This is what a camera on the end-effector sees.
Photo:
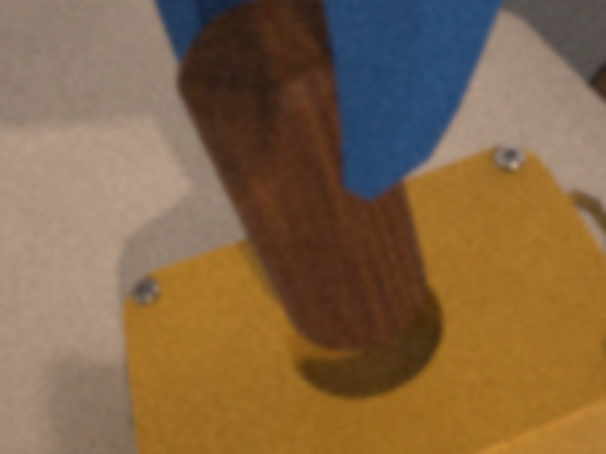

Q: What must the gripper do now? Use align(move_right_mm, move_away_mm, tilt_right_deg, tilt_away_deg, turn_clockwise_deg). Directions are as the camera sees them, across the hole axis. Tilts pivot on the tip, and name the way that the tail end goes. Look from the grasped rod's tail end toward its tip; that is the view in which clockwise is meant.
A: align(-0.7, 0.7, 0, 0, 0)
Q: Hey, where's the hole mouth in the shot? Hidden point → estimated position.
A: [363, 327]
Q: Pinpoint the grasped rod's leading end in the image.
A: [357, 295]
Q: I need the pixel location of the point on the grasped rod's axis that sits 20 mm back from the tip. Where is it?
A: [326, 211]
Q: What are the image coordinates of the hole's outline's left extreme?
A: [288, 353]
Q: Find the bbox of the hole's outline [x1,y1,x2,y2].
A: [286, 263, 443, 398]
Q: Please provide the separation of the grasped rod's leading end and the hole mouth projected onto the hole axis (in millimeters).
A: 10.0
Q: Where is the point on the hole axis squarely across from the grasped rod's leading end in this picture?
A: [351, 293]
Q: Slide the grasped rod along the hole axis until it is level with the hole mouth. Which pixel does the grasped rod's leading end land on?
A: [369, 329]
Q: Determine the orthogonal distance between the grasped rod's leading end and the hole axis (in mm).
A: 1.0
